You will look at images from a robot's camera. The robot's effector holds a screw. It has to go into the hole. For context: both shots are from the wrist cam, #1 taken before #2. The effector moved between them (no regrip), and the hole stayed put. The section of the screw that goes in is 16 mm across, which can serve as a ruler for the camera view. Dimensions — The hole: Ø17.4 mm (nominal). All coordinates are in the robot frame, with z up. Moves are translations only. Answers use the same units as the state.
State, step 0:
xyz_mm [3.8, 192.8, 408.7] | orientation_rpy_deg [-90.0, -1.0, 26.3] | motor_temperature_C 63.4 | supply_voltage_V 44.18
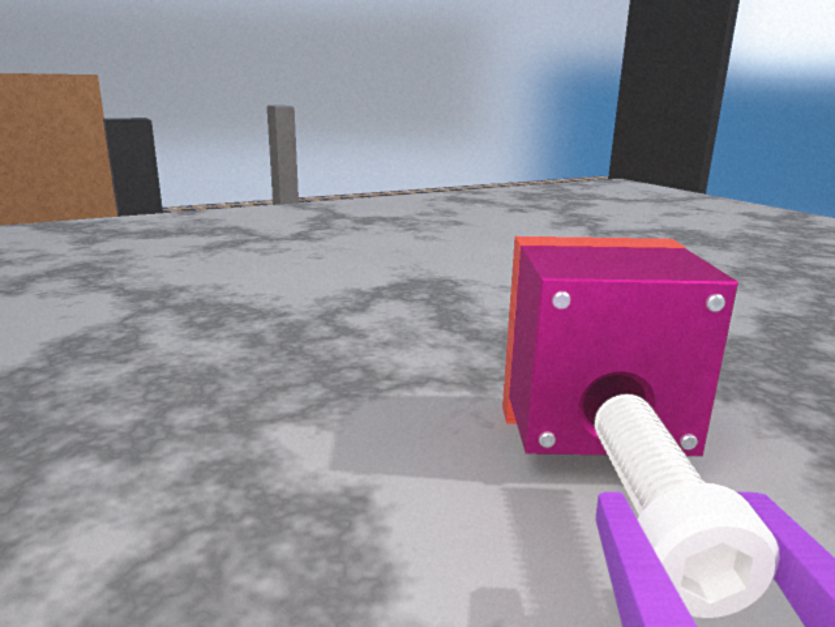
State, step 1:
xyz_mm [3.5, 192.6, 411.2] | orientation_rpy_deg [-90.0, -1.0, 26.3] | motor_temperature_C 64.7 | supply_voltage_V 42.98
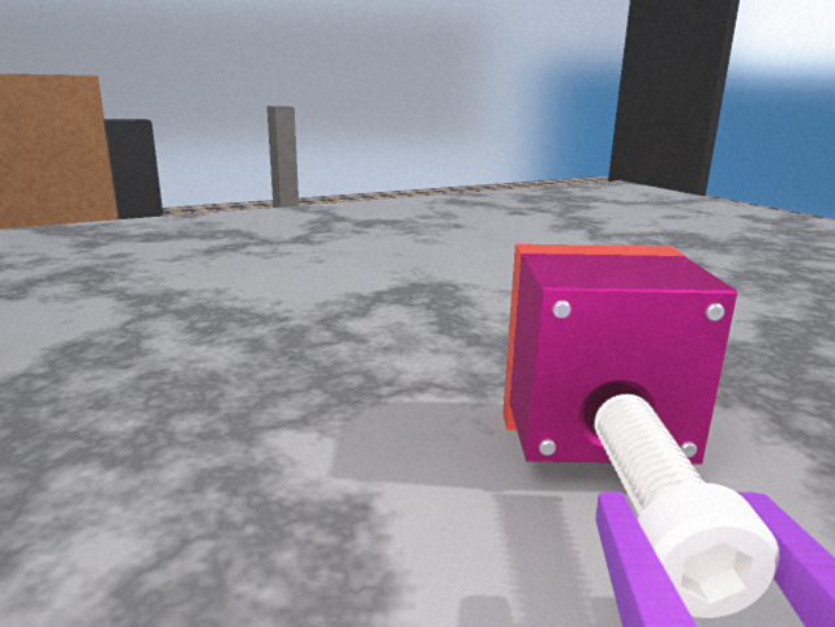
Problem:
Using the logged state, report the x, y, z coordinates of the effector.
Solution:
[3.5, 192.6, 411.2]
